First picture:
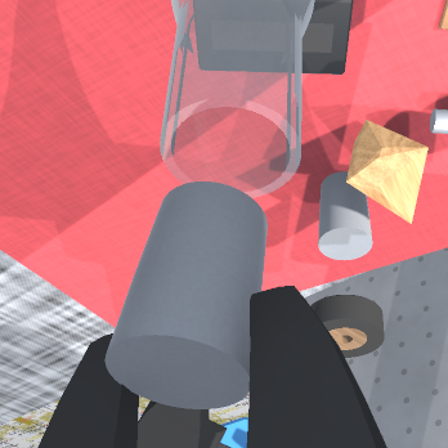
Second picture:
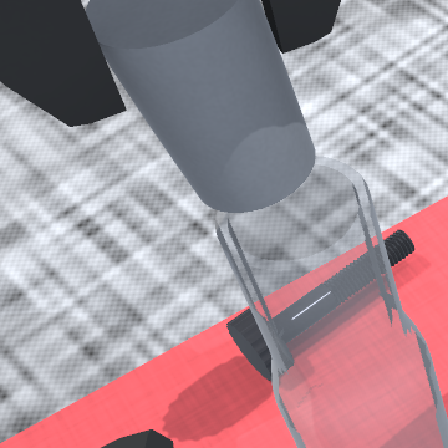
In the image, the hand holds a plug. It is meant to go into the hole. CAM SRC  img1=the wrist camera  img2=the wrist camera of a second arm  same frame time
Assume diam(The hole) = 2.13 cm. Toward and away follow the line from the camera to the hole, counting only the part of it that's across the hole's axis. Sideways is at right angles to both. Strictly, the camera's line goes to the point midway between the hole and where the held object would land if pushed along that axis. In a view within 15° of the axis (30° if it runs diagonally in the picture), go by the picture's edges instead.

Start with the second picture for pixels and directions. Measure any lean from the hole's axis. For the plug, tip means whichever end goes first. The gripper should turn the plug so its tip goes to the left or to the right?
So the tip goes to the left.
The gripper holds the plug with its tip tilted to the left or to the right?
The tip is tilted to the right.
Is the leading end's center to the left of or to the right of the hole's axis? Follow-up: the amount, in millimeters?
Left, 3.1 mm
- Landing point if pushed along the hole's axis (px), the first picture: [218, 164]
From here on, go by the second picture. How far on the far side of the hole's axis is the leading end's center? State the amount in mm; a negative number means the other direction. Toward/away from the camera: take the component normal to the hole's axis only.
-2.2
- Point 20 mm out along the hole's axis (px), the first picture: [224, 242]
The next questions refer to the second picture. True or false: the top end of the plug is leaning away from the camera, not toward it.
True
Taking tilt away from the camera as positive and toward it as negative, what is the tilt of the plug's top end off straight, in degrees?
+4°
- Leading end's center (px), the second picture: [255, 167]
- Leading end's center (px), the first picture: [214, 220]
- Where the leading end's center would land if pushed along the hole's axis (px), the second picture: [278, 225]
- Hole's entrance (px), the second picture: [293, 210]
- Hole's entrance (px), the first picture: [230, 152]
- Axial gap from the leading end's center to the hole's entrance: 13.0 mm
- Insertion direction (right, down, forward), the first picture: [0.02, -0.84, 0.54]
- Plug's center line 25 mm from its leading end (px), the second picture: [184, 31]
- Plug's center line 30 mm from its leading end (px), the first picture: [179, 371]
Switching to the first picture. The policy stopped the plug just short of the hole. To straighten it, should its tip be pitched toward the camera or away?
Its tip should be pitched toward the camera.
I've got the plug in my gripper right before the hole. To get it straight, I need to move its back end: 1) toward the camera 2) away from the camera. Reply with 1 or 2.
2
